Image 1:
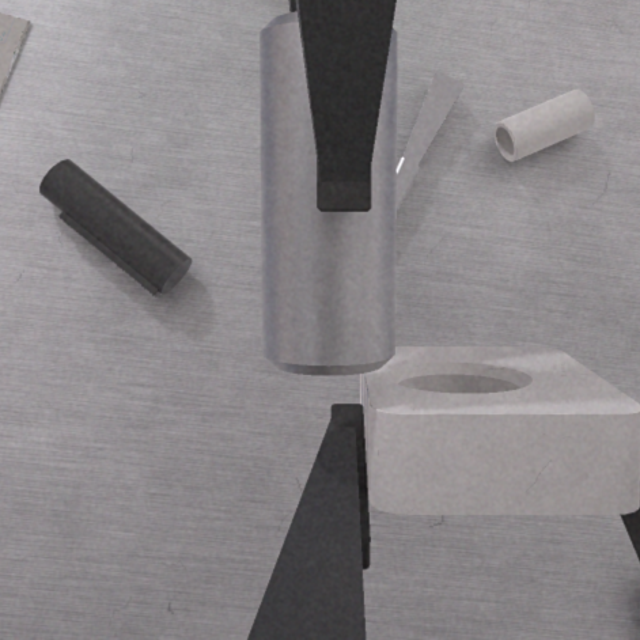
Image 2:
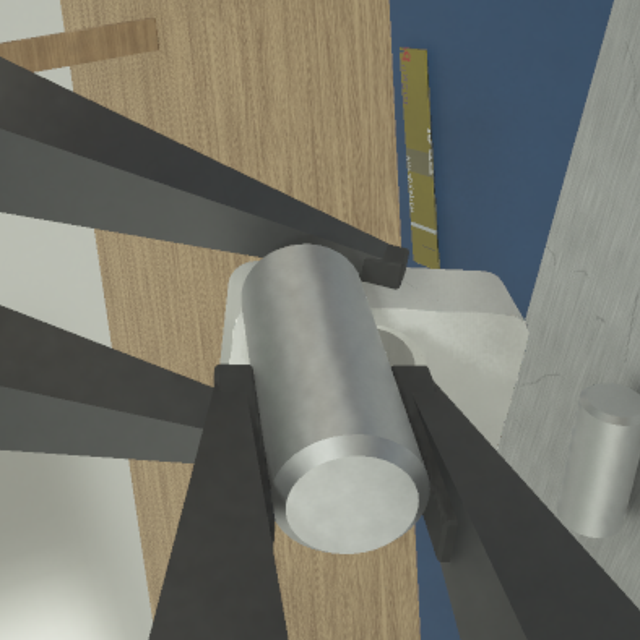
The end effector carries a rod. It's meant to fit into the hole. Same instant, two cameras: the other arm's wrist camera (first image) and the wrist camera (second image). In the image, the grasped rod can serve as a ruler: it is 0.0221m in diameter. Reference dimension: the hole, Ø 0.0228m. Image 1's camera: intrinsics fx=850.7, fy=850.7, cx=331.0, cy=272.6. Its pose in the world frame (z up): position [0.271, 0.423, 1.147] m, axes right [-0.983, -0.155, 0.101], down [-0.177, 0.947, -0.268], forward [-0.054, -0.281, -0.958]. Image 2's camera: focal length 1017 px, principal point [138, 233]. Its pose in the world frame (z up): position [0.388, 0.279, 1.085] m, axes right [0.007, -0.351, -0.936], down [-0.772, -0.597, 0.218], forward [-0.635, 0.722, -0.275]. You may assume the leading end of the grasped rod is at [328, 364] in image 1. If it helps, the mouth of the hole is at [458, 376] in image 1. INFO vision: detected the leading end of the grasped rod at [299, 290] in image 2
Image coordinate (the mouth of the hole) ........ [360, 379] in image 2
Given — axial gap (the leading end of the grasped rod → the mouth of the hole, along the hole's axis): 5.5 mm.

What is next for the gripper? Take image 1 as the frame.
Shift the rod 22.6 mm right and 17.7 mm to the far side. Then slide it straight in.
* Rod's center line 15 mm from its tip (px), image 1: [328, 274]
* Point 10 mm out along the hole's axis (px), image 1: [459, 323]
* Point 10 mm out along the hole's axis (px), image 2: [369, 411]
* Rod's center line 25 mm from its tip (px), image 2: [319, 372]
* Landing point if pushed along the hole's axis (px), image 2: [296, 274]
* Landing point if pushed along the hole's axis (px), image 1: [328, 397]
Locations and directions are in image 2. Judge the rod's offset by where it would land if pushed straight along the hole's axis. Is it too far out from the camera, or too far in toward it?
Too far in toward the camera, 27.9 mm.
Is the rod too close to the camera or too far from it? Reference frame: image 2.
Too close
